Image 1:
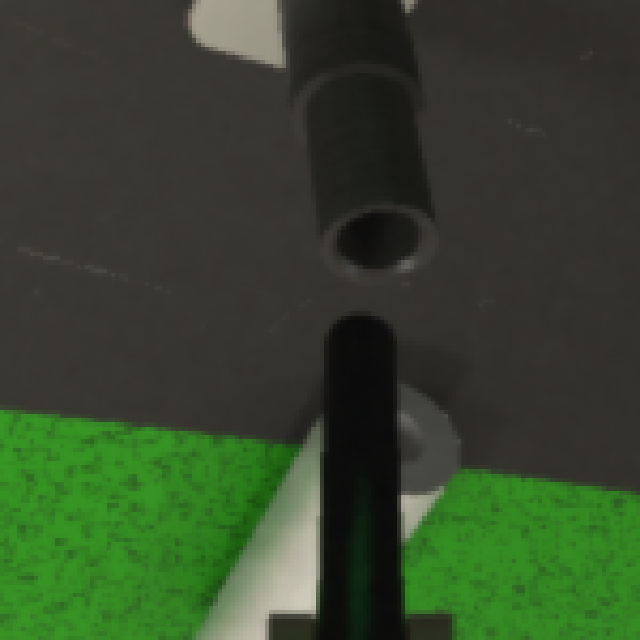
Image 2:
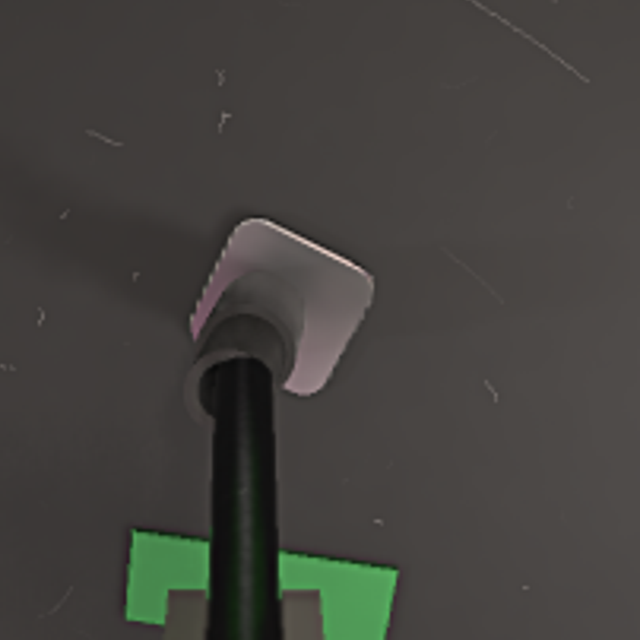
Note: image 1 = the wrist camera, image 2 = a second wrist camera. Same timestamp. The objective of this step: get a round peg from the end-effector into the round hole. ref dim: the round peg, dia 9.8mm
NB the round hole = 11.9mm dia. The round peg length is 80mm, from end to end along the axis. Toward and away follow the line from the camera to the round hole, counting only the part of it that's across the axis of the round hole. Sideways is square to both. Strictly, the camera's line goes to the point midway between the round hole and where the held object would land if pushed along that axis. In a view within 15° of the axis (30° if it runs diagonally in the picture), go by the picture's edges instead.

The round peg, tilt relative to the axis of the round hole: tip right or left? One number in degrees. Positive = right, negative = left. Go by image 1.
4

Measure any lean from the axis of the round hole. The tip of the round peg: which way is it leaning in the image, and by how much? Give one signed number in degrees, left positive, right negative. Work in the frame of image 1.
-4°

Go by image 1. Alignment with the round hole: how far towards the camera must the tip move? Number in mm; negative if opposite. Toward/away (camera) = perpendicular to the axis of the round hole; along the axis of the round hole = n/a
6.1

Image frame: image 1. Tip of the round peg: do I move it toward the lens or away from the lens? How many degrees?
Toward the lens, 18°

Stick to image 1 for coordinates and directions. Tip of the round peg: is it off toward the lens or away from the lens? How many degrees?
Away from the lens, 18°

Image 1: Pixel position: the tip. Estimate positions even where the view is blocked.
(360, 340)

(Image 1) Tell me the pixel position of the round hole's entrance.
(380, 245)

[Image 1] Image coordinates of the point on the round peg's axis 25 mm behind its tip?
(360, 448)

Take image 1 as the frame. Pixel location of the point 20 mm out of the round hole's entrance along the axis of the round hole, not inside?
(397, 354)

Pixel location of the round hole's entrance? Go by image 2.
(228, 393)

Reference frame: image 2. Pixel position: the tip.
(243, 377)

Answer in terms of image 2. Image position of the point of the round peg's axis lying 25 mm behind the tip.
(243, 467)

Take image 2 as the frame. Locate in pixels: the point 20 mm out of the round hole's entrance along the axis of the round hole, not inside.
(214, 429)

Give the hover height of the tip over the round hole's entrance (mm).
11.6

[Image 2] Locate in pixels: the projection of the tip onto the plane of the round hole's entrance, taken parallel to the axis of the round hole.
(250, 359)

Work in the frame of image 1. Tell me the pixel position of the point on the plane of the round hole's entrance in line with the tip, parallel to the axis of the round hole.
(351, 278)

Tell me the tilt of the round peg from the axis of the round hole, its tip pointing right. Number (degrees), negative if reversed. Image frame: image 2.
-11

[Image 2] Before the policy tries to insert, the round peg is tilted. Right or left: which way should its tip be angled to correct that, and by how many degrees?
Right, 11 degrees
